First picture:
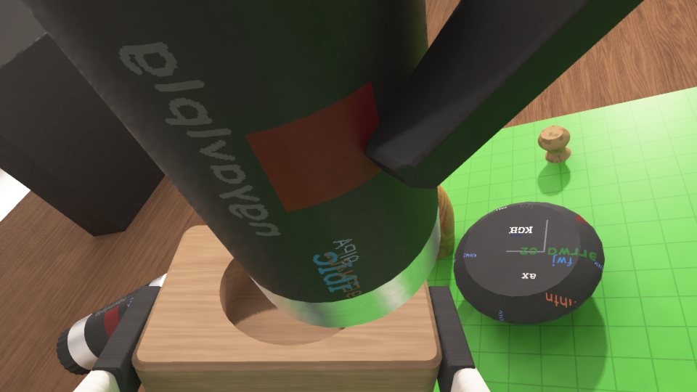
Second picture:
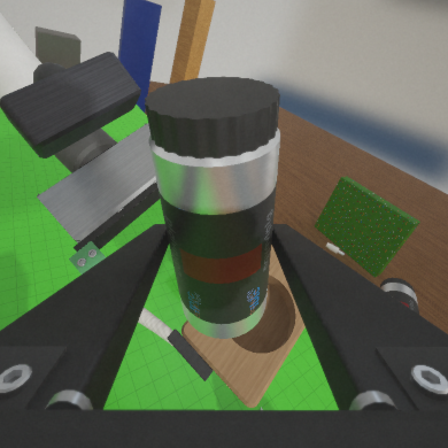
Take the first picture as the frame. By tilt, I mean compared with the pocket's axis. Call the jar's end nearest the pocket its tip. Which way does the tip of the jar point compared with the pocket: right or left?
Right
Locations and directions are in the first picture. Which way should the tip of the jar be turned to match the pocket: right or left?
Left
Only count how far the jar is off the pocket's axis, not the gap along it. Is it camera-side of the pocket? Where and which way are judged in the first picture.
Yes.
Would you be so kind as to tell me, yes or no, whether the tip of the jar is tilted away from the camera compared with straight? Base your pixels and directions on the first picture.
Yes
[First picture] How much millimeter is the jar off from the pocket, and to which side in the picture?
14 mm to the right
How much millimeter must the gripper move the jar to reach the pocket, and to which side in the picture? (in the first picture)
14 mm to the left
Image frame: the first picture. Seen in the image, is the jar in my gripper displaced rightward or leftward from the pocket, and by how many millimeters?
Rightward, 14 mm
